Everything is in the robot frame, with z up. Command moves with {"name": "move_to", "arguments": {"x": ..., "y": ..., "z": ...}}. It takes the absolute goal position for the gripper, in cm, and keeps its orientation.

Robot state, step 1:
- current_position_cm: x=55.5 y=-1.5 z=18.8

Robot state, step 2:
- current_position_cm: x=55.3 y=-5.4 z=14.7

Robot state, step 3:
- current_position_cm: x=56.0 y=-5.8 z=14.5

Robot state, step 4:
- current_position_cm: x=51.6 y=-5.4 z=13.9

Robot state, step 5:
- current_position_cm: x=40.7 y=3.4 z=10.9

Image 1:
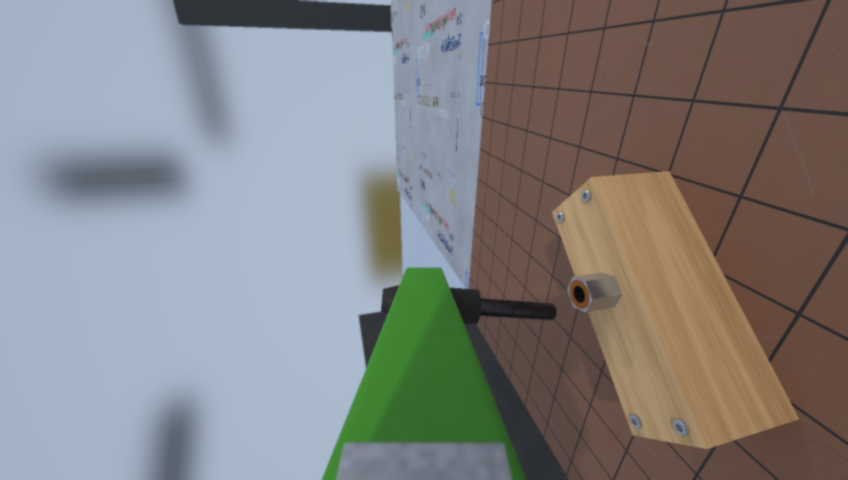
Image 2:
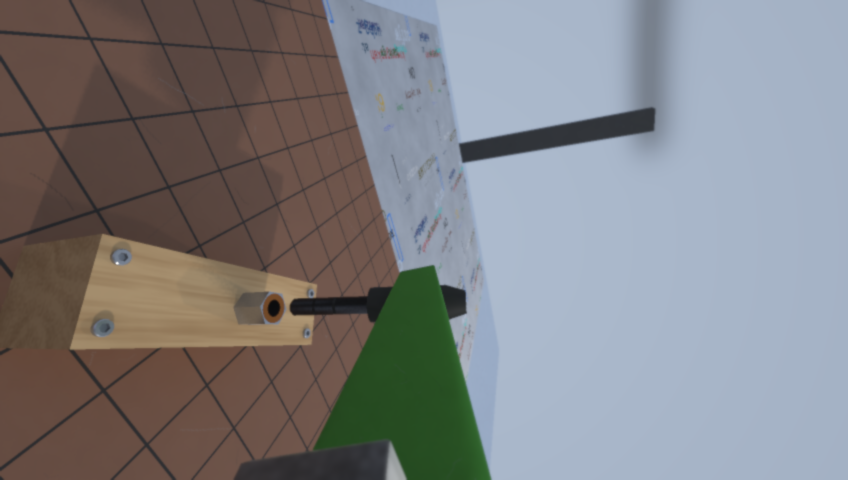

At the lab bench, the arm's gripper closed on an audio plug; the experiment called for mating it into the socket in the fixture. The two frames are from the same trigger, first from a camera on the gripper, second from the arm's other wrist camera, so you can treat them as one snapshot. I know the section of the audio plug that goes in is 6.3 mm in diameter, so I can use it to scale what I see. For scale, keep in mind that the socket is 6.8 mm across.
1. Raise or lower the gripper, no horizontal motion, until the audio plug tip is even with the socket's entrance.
{"name": "move_to", "arguments": {"x": 40.7, "y": 3.4, "z": 9.6}}
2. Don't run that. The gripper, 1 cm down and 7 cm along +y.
{"name": "move_to", "arguments": {"x": 40.7, "y": 10.4, "z": 9.9}}
